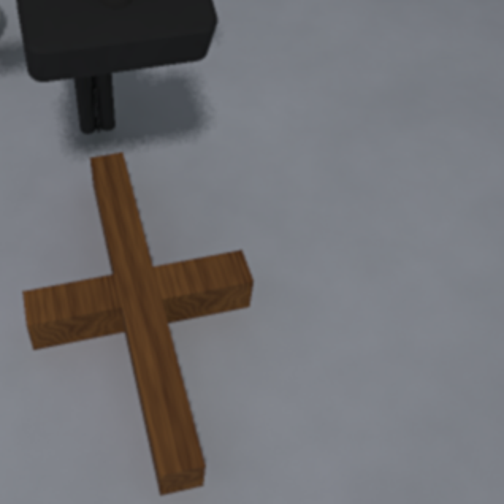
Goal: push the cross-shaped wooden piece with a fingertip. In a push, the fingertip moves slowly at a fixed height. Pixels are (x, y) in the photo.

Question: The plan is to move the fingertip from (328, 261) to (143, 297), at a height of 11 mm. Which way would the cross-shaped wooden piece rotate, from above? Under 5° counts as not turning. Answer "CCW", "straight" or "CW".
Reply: straight
